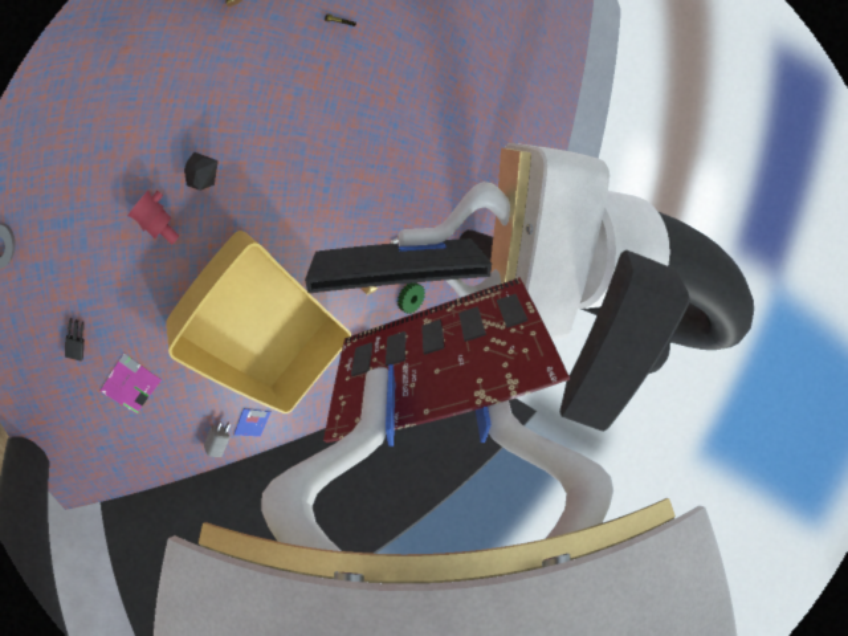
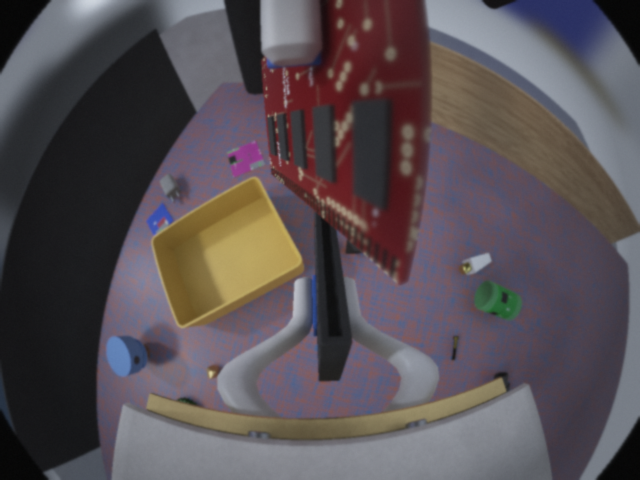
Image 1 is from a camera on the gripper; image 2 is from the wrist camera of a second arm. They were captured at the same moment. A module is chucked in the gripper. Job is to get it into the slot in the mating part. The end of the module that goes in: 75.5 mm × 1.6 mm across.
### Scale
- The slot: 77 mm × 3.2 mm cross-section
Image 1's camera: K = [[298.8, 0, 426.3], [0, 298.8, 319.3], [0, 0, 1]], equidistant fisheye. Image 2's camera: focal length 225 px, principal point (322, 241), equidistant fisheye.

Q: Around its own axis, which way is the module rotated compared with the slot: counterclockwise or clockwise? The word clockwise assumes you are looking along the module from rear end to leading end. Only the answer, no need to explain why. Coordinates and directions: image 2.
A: Counterclockwise
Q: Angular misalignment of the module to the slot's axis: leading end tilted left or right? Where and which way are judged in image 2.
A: Right
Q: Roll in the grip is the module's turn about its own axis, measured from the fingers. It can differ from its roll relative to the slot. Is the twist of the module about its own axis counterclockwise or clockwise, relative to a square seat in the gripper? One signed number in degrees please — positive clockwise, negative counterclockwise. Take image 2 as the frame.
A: -23
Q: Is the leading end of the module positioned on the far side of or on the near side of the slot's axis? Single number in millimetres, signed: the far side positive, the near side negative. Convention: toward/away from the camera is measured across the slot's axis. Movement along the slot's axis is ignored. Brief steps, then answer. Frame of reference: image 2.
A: Image 2: leading end at (305, 201), slot at (326, 232)
Image 1: leading end at (427, 310), slot at (400, 276)
Let g be the gap along the axis, d the offset away from image 2's camera, and s the offset to the right in image 2
s ≈ -6.4 mm
In image 2 it looks 8.3 mm out along the axis: 0.8 g + 0.59 d + 0.03 s = 8.3
In image 1 it looks 7.2 mm across the axis (right is positive): -0.98 d + 0.19 s = 7.2
Solving: g = 16.9 mm, d = -8.6 mm
=> -8.6
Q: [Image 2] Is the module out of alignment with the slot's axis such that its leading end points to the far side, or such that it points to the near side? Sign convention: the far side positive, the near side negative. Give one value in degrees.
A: -8
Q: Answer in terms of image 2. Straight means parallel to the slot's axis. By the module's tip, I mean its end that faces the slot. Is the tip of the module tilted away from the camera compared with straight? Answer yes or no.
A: no
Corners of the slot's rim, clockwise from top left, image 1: (310, 283), (487, 267), (486, 273), (311, 289)
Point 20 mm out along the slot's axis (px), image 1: (406, 302)
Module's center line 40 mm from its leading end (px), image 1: (433, 394)
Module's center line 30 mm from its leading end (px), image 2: (298, 87)
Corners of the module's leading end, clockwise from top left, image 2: (272, 175), (276, 174), (400, 276), (392, 280)
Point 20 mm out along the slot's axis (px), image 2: (329, 178)
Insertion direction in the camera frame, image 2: [-0.02, 0.78, 0.62]
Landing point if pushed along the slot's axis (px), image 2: (306, 248)
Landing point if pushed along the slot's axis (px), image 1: (420, 288)
